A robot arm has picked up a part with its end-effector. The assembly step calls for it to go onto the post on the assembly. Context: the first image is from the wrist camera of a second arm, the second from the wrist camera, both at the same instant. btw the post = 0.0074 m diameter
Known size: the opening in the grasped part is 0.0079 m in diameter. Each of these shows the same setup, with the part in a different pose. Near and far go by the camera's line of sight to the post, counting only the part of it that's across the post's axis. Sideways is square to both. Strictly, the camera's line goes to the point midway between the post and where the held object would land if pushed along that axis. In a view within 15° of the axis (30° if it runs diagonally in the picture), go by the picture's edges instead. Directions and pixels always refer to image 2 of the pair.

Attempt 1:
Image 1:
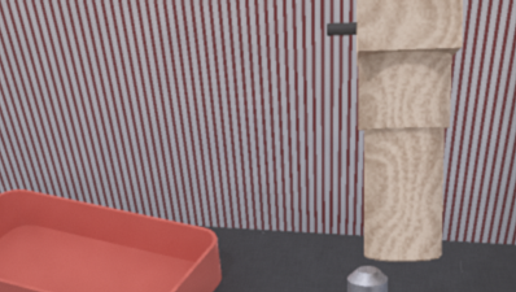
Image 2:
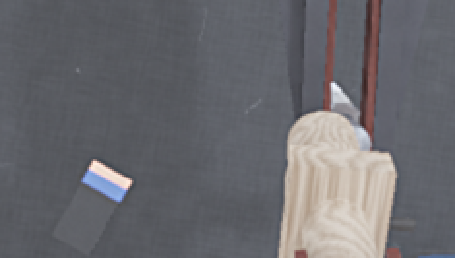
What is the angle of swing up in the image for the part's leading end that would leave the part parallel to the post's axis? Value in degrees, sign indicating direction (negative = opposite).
-11

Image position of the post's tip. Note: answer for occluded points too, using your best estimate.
[352, 145]

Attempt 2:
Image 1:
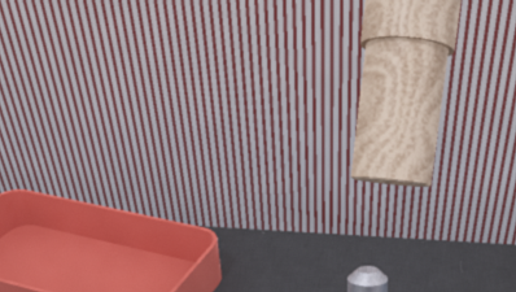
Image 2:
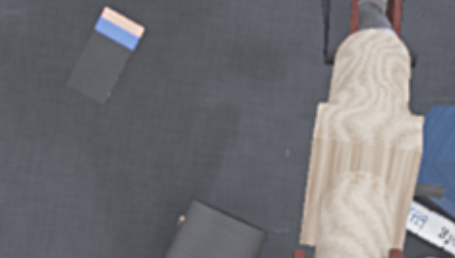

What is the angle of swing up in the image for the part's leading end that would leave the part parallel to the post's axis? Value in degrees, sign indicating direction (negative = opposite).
-15

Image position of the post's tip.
[381, 48]

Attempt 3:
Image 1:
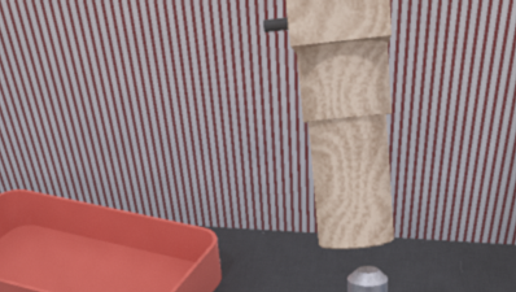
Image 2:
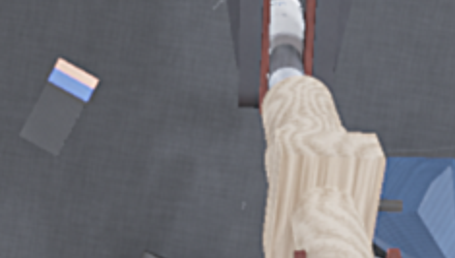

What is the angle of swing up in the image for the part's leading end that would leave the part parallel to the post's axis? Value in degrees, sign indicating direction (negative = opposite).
-10

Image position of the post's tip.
[287, 88]

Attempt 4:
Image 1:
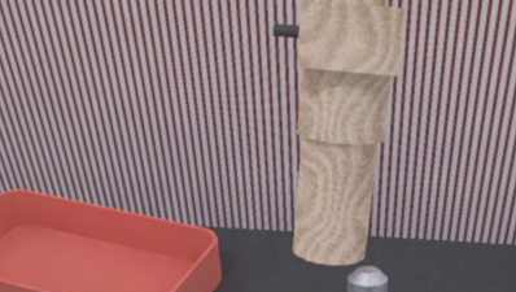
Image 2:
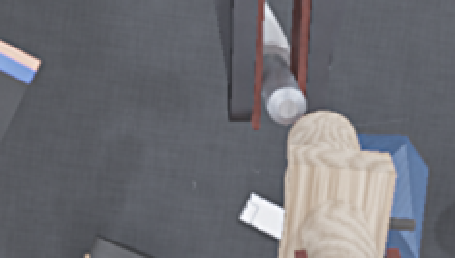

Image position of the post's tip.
[288, 108]

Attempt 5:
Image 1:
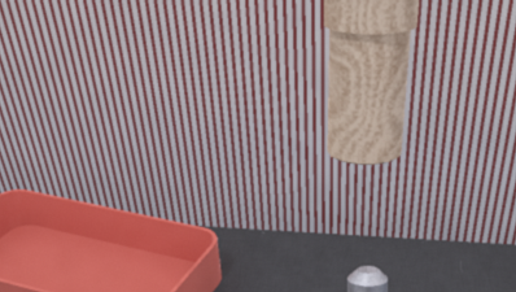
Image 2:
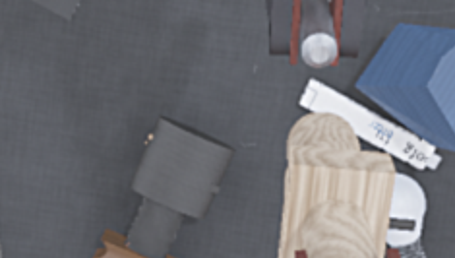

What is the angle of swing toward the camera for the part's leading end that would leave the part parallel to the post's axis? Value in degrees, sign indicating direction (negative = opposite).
9

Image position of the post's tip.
[319, 54]
